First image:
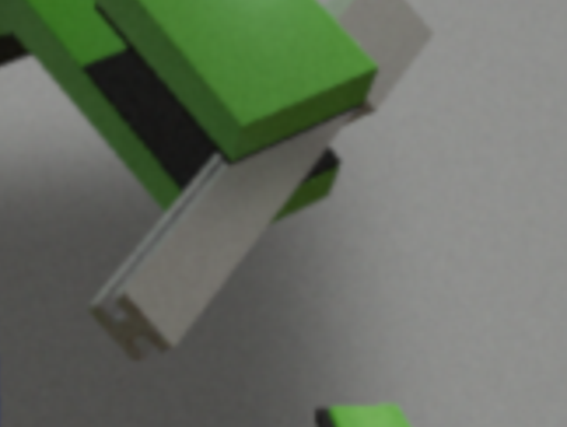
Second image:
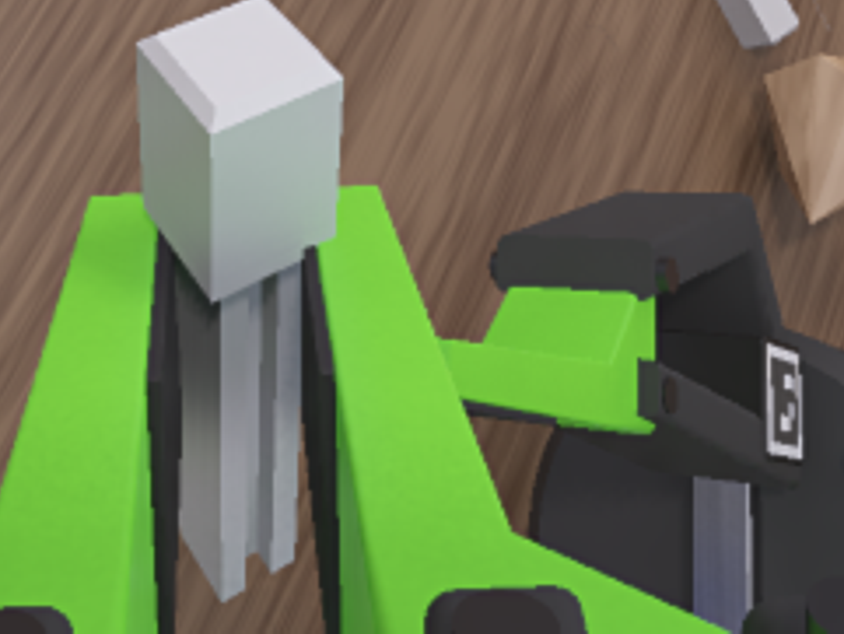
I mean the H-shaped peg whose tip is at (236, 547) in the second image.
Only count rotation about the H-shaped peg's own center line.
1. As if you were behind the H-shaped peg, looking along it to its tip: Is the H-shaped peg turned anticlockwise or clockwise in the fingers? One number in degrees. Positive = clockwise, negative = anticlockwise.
-29
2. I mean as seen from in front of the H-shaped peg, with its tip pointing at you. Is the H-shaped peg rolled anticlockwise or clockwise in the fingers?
clockwise
